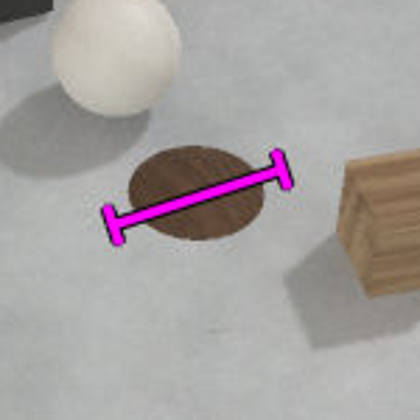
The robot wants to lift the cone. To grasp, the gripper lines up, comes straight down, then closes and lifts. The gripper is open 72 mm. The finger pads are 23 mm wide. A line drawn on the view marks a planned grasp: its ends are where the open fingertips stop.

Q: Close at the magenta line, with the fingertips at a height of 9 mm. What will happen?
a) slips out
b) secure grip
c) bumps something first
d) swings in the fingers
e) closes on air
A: a
